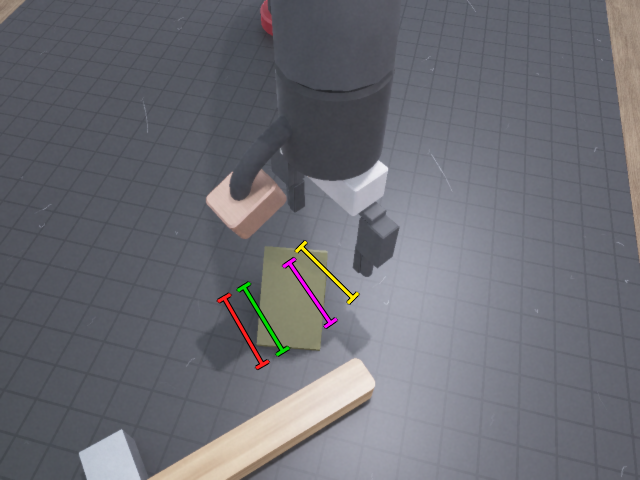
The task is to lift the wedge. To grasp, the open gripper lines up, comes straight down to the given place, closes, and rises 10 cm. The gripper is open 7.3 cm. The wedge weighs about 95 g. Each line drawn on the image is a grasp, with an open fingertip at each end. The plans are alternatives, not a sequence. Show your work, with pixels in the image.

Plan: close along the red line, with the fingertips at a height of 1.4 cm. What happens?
Open fingertips: [224, 297] and [262, 364]
Way in: clear.
Between the pads: nothing. They close 1.2 cm to the side of it.
Answer: The fingers miss it, and close on air.

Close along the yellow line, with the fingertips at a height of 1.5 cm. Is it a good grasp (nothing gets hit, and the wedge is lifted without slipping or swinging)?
Open fingertips: [301, 246] and [352, 298]
Way in: clear.
The fingers overlap it by 3.3 cm from their tips.
They meet a corner or a slope.
That's too steep for friction to hold.
Answer: No.
